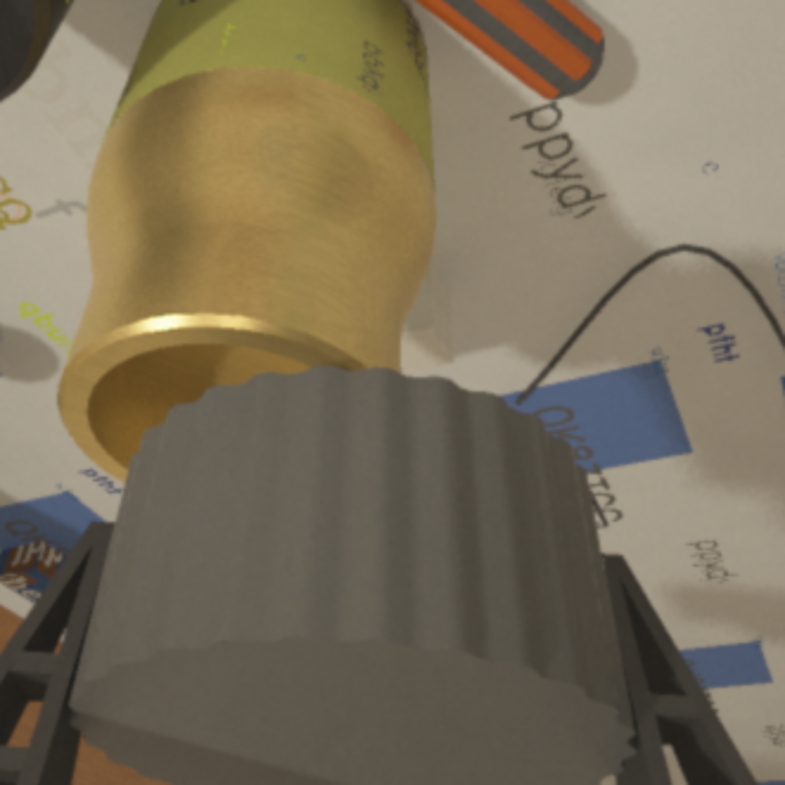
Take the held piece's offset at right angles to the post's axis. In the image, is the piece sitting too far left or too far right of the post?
Right
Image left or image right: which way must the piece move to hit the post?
Image left
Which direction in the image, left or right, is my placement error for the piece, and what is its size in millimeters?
Right, 19.1 mm
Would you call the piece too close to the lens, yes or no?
Yes
